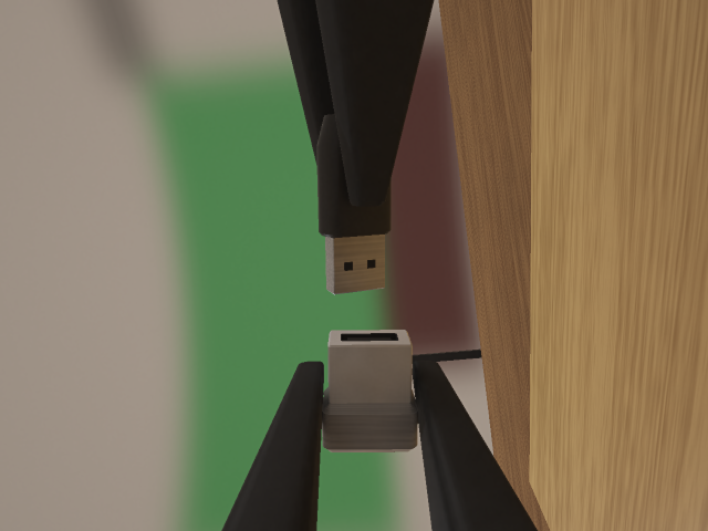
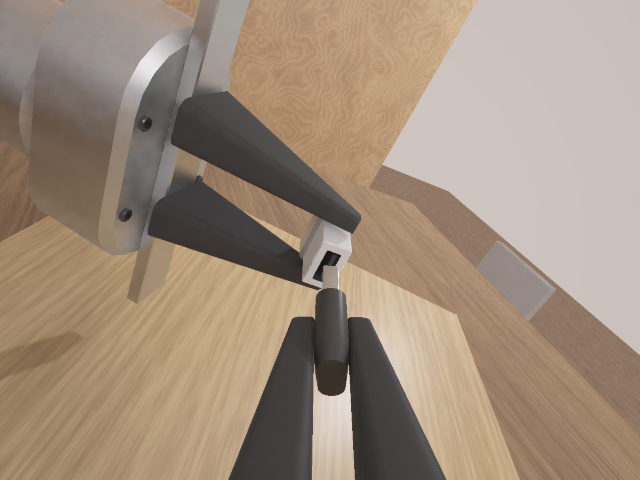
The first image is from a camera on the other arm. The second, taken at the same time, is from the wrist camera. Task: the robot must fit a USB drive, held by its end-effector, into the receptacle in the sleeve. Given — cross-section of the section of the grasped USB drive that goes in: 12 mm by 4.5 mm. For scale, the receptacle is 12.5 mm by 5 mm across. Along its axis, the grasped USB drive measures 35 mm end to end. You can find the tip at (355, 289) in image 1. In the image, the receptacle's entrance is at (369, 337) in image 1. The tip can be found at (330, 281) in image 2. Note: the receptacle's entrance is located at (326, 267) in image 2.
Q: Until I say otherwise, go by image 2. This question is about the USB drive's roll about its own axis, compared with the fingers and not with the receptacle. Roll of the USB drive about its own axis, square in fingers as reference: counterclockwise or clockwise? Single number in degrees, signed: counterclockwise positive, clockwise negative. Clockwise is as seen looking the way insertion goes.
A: +1

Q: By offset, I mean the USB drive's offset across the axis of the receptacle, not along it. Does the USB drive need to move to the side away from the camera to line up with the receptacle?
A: Yes

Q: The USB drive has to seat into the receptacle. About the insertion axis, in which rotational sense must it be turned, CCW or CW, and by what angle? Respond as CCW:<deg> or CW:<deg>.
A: CW:24

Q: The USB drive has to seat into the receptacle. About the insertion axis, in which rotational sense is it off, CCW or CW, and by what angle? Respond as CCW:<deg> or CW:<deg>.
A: CCW:24

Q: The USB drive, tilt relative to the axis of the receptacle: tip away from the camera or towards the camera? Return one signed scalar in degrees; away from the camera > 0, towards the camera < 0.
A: +1
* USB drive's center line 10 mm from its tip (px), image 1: (355, 243)
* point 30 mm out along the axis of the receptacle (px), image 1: (369, 198)
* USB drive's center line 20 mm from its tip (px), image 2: (331, 329)
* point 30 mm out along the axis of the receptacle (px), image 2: (327, 335)
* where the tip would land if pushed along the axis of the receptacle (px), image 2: (329, 260)
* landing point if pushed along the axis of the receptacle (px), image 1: (356, 337)

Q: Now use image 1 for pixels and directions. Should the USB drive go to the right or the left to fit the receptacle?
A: It should go to the right.
